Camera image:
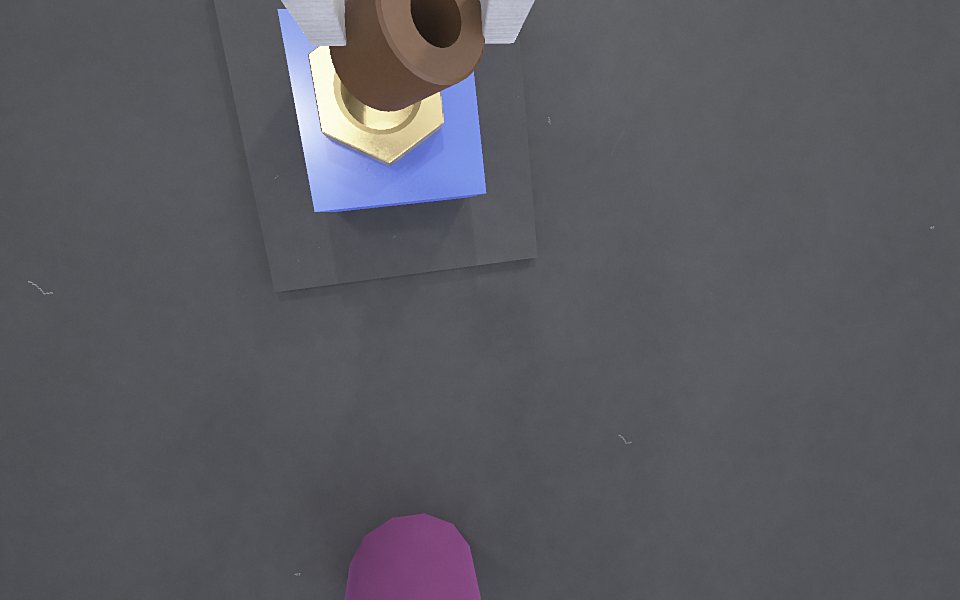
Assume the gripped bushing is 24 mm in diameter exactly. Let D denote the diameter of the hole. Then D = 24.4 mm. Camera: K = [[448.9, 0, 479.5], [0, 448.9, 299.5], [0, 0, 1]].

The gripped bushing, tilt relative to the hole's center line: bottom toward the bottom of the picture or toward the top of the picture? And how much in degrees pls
1.9° down
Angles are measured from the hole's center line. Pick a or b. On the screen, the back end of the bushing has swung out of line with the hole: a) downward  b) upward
b
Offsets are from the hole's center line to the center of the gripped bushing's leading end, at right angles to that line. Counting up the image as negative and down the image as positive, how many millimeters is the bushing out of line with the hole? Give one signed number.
+4.1 mm
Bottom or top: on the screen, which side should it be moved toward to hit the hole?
top
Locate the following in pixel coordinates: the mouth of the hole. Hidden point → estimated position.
(378, 88)
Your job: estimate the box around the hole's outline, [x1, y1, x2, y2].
[339, 48, 416, 128]
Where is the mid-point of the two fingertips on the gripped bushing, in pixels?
(413, 20)
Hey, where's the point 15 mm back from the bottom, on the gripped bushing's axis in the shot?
(411, 34)
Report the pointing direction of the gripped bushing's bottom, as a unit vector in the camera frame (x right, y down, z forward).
[-0.59, -0.12, 0.79]
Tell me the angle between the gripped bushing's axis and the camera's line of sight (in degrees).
31.1
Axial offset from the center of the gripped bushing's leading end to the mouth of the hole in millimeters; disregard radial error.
Can't tell exactly when looking along the axis: roughly 32 to 49 mm. A look from the side would help.
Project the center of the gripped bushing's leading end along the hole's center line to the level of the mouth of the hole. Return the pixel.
(385, 102)
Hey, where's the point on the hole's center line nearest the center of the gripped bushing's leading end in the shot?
(369, 37)
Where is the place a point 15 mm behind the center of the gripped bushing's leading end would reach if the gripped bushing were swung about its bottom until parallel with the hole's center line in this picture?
(377, 31)
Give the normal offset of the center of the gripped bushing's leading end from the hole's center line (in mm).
4.6
